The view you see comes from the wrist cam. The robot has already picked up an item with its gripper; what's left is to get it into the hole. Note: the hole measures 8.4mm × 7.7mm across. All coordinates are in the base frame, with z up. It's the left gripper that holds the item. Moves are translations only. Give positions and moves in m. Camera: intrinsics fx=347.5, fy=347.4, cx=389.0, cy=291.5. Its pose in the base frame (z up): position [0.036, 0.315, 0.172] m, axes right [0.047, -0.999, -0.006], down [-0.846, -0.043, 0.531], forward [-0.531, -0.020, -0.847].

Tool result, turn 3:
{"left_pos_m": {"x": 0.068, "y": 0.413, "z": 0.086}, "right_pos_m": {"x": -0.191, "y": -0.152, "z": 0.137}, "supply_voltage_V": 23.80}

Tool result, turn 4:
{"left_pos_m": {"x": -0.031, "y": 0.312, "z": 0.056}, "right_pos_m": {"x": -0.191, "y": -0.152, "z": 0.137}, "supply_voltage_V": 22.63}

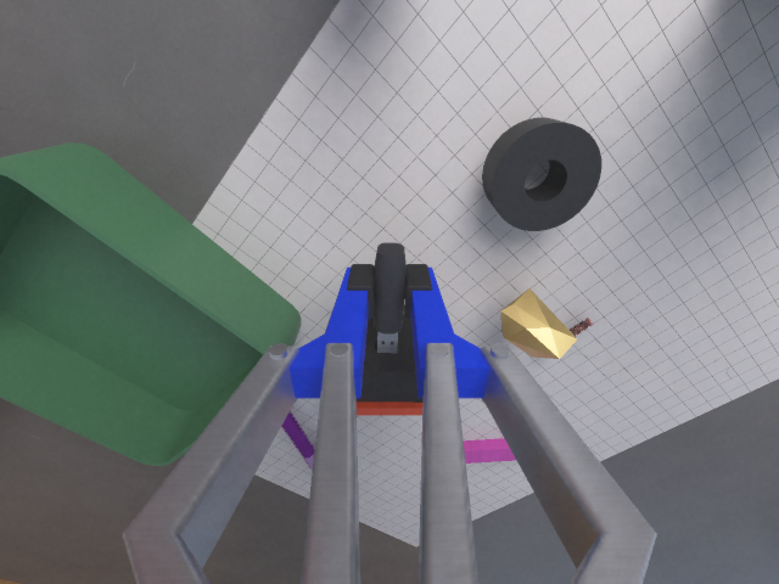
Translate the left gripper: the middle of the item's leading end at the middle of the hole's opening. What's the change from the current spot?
{"x": 0.000, "y": 0.001, "z": -0.003}
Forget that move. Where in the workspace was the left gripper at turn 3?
{"x": 0.068, "y": 0.413, "z": 0.086}
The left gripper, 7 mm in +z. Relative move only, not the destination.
{"x": 0.000, "y": 0.000, "z": 0.007}
